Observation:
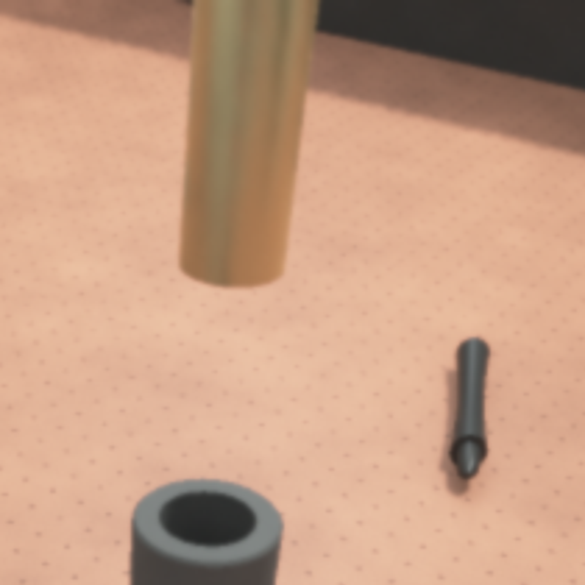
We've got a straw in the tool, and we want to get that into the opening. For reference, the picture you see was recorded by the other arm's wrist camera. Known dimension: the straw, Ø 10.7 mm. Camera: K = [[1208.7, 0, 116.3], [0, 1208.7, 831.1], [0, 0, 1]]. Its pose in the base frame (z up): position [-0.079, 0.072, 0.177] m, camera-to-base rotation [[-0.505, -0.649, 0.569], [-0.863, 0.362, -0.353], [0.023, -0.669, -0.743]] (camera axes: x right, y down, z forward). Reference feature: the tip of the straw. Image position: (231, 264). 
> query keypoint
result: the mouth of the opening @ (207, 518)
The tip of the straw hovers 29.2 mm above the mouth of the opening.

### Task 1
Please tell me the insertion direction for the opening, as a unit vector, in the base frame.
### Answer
[0.00, 0.00, -1.00]
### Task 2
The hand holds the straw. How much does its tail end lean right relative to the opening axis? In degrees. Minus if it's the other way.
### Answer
0
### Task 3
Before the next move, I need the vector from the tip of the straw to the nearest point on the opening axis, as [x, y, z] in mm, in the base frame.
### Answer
[0.0, 0.1, 0.0]
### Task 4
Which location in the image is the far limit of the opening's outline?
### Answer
(210, 491)
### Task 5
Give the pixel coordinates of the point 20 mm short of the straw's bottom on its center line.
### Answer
(252, 31)
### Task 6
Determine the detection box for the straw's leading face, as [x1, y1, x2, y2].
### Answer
[178, 242, 284, 288]
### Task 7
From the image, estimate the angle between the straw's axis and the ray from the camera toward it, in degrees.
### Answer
67°
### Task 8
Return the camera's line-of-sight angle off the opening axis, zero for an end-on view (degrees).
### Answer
57°
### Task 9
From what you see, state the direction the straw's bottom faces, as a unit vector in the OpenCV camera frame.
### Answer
[-0.02, 0.67, 0.74]
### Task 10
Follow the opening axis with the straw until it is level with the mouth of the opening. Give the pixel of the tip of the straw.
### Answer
(208, 517)
